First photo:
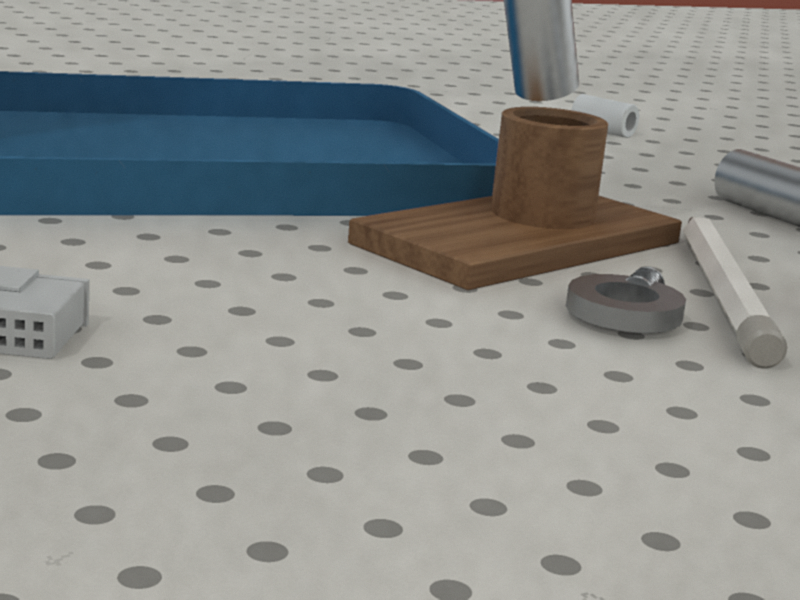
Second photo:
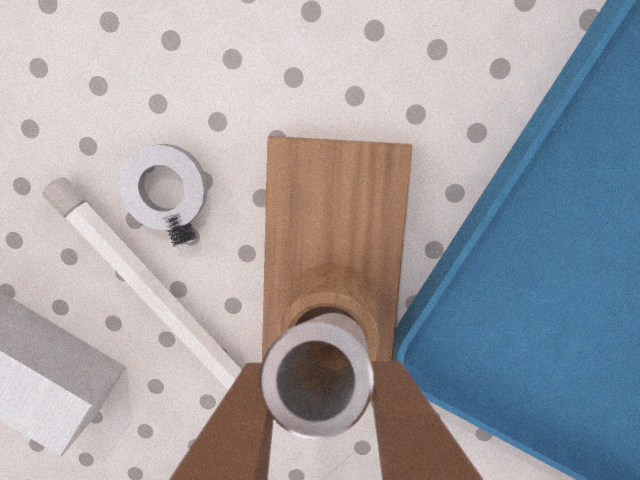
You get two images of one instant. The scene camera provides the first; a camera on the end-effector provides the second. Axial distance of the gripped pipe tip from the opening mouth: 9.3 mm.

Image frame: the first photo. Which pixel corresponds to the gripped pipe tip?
(546, 86)

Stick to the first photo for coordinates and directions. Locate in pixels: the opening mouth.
(555, 116)

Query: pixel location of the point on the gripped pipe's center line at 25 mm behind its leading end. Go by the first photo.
(538, 10)

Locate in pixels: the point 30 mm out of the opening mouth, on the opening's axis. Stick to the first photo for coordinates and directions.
(567, 19)

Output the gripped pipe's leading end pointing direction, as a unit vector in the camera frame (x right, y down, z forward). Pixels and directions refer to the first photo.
[0.16, 0.82, 0.55]

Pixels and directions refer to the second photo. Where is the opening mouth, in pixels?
(326, 341)

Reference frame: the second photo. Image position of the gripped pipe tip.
(333, 346)

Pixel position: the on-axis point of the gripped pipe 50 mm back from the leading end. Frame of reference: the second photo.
(322, 367)

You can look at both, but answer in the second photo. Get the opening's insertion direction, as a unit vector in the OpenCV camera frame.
[0.07, -0.25, 0.97]

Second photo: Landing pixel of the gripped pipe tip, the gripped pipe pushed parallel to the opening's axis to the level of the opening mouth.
(334, 333)

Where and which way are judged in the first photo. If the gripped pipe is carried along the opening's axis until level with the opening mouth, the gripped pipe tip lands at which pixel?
(543, 116)

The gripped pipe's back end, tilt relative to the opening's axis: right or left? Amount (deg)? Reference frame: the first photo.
Left, 12°

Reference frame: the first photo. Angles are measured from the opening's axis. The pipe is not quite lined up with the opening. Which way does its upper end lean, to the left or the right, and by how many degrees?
To the left, 12°

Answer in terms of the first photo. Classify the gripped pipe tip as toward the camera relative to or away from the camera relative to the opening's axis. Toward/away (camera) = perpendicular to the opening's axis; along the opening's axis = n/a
Toward

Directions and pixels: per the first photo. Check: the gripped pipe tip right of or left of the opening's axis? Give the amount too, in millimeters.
Left, 3.7 mm

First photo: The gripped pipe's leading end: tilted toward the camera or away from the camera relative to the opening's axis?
Away

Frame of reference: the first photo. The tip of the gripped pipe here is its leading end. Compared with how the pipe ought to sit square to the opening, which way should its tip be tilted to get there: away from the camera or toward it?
Toward it
